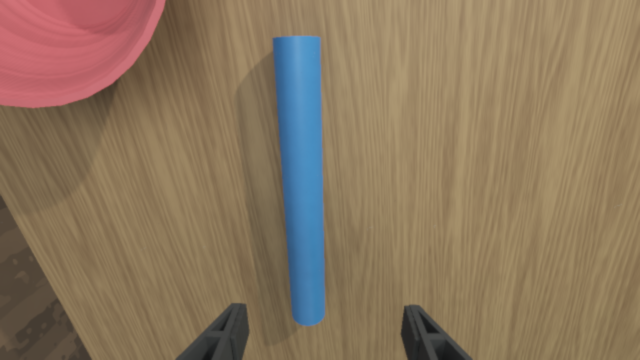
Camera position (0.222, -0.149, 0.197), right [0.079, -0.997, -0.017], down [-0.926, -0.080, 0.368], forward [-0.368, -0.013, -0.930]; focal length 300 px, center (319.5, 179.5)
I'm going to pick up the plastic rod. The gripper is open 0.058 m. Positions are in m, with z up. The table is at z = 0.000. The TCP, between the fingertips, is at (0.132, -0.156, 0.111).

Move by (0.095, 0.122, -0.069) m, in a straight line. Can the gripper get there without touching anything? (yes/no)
no

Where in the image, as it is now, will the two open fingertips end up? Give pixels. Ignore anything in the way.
(24, 29) and (145, 28)

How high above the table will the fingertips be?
0.042 m

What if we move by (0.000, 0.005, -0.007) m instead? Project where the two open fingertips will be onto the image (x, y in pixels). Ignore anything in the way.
(238, 303) and (384, 304)

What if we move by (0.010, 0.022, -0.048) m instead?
(228, 226) and (341, 226)

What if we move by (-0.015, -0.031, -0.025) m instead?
(325, 305) and (448, 306)

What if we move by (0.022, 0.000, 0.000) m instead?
(247, 271) and (413, 272)
